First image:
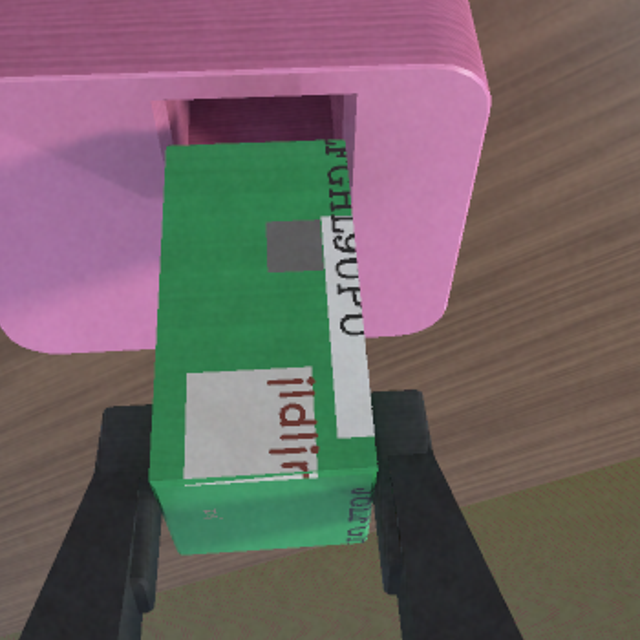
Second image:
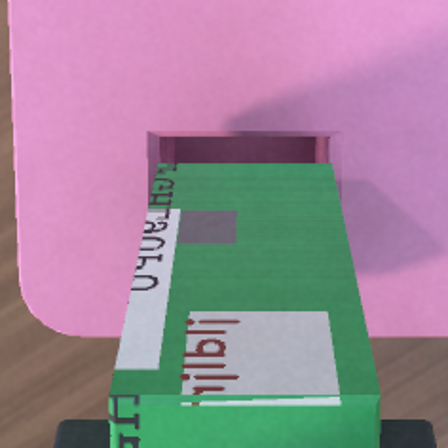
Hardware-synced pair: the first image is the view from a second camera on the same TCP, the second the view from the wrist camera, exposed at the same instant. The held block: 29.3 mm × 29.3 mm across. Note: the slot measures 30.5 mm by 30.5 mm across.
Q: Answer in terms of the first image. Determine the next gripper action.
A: It's lined up and straight, so push it straight in.

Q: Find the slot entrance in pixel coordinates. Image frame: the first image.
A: (259, 165)

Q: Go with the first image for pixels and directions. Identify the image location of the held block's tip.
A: (260, 196)

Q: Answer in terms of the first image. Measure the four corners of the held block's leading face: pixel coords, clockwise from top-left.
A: (170, 145), (340, 139), (337, 239), (190, 245)

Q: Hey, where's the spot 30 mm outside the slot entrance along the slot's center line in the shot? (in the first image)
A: (264, 303)

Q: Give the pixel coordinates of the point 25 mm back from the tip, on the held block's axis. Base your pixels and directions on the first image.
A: (263, 315)

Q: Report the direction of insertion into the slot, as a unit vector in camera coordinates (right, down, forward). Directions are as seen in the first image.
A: [-0.08, -0.82, 0.57]

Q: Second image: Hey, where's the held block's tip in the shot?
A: (245, 241)

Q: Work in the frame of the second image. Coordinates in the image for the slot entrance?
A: (244, 222)

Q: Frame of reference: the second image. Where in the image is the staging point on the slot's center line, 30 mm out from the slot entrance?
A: (244, 323)

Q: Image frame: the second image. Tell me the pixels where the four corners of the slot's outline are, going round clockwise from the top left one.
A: (158, 141), (330, 141), (328, 300), (160, 300)

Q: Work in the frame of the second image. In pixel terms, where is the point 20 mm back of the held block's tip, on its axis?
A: (245, 311)

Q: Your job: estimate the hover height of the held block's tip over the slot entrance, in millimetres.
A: 7.2 mm

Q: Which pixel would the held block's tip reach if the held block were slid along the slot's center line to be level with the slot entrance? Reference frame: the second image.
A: (245, 221)

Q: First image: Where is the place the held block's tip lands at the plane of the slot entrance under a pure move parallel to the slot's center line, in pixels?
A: (259, 165)
